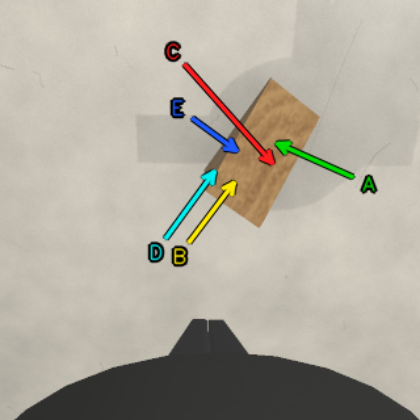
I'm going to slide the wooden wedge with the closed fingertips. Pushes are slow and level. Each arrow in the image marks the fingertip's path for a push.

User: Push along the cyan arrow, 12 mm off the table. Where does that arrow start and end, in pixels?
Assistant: From (166, 237) to (214, 172)

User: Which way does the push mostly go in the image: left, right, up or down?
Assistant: up

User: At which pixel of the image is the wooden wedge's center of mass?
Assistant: (253, 162)

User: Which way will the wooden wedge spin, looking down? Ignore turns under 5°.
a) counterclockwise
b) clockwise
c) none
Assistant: b
